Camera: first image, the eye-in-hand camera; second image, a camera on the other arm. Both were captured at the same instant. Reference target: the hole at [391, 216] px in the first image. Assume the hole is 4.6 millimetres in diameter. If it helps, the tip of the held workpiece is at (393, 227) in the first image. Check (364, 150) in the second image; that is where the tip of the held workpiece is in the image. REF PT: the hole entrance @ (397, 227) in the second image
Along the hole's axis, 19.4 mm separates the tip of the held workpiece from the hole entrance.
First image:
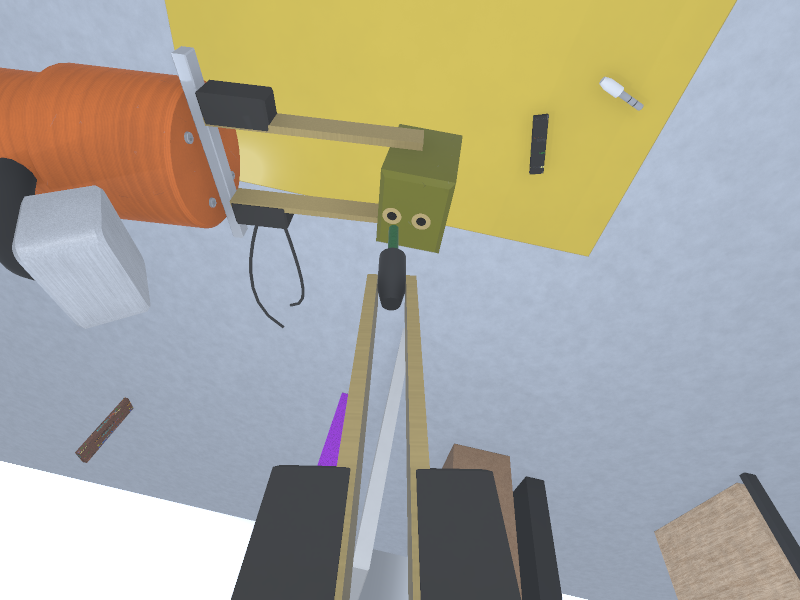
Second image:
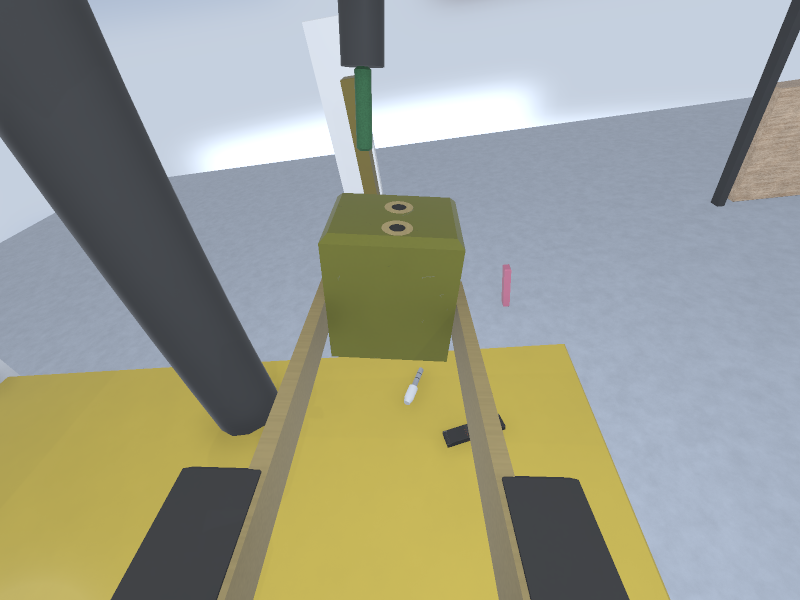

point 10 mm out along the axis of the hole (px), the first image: (387, 229)
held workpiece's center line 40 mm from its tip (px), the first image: (391, 302)
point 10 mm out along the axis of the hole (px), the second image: (398, 193)
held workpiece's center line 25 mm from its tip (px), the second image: (361, 29)
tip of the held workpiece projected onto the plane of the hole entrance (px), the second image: (366, 220)
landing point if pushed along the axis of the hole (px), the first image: (402, 200)

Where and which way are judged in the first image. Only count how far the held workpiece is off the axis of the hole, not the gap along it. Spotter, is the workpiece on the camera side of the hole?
Yes

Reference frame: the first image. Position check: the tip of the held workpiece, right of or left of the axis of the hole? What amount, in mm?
right, 2 mm

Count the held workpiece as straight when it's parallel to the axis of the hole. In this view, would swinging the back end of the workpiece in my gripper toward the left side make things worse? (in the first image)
No

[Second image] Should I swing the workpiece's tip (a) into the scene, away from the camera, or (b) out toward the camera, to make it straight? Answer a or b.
a

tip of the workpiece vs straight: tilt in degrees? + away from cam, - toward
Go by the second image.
-9°
